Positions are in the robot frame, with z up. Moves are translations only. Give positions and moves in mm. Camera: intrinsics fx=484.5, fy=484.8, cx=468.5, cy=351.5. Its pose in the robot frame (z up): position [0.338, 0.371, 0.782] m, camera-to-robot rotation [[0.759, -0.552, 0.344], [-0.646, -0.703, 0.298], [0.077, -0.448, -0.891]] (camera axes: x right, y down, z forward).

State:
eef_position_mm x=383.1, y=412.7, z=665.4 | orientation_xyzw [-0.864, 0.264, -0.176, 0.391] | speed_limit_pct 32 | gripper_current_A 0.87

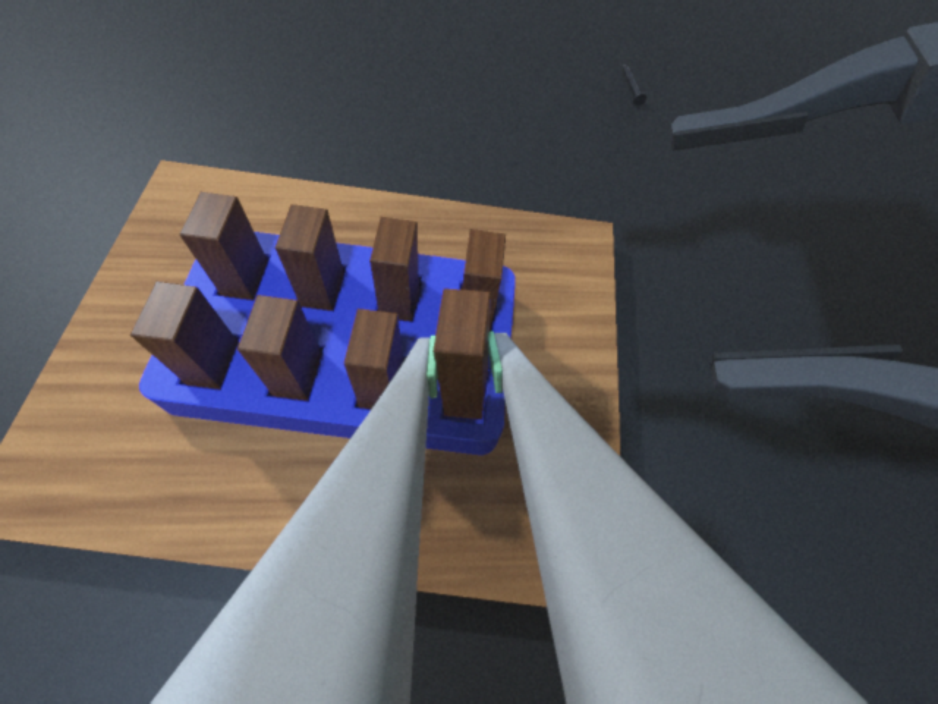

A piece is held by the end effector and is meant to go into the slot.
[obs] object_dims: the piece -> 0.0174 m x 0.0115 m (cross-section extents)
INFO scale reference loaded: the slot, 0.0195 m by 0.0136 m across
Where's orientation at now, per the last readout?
[-0.864, 0.264, -0.176, 0.391]
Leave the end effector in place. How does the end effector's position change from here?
x=0.0, y=0.0, z=0.0
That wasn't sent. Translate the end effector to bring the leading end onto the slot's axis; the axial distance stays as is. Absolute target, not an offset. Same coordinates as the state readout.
x=385.1, y=414.7, z=665.4
